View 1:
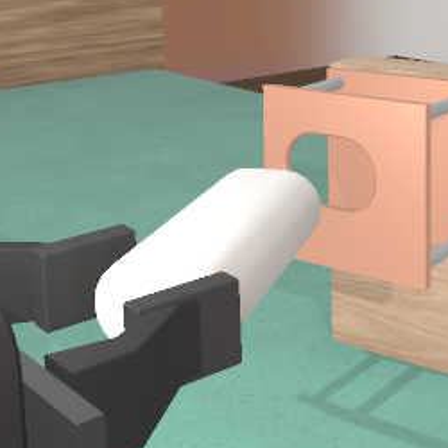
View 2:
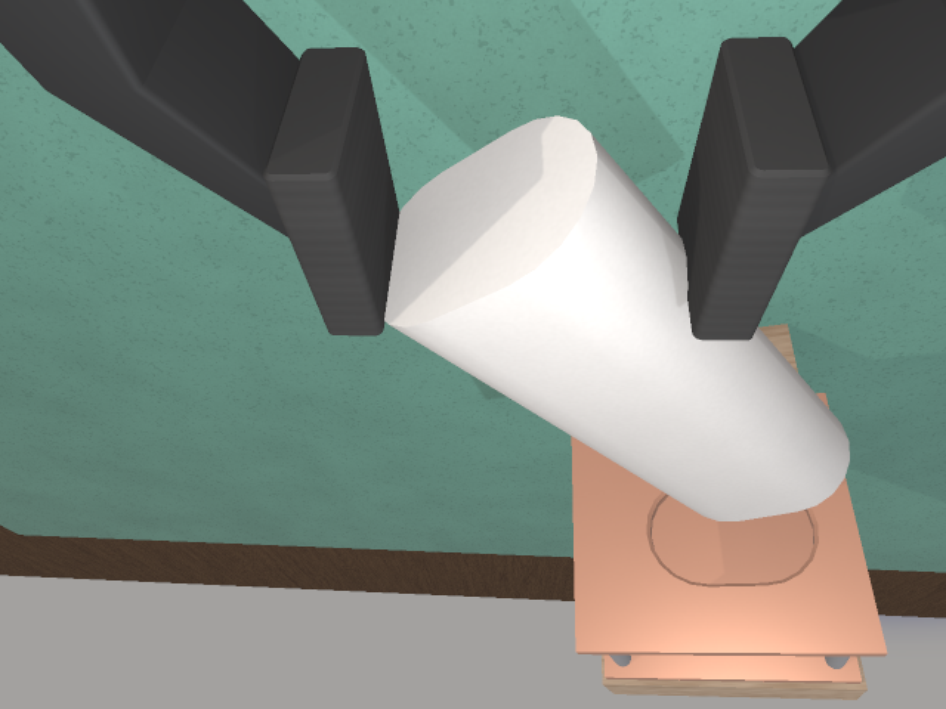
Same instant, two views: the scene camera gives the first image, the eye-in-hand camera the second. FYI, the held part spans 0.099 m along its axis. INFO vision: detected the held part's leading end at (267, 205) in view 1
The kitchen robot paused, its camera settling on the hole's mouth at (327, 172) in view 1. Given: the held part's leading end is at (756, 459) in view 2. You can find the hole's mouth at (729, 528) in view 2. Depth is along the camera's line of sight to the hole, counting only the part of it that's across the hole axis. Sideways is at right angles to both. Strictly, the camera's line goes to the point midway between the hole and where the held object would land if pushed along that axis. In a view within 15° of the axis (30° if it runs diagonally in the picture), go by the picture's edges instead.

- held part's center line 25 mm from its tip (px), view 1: (246, 226)
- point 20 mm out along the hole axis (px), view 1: (296, 185)
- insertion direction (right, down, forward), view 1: [0.60, -0.12, 0.79]
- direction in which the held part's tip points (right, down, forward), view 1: [0.27, -0.11, 0.96]
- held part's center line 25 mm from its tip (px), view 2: (709, 420)
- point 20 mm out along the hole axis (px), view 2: (727, 500)
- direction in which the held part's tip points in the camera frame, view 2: [0.64, 0.41, 0.65]
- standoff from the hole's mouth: 27 mm
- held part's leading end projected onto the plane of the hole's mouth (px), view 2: (755, 501)
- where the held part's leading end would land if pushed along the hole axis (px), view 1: (311, 187)
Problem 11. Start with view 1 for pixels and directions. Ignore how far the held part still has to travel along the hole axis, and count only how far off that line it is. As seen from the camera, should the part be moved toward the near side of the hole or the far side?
near
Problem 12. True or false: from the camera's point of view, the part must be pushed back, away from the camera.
False
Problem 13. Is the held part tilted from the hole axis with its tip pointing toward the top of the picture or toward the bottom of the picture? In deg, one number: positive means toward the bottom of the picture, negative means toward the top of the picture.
-8
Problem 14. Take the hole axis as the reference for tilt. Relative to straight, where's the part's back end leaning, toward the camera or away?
It's leaning toward the camera.
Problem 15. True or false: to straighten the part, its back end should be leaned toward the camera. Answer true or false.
false
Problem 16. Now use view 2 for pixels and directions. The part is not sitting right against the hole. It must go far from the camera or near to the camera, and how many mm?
Near to the camera, by 7 mm.
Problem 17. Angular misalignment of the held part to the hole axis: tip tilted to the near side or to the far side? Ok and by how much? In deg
4 degrees to the far side
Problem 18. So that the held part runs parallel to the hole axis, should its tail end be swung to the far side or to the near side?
far side
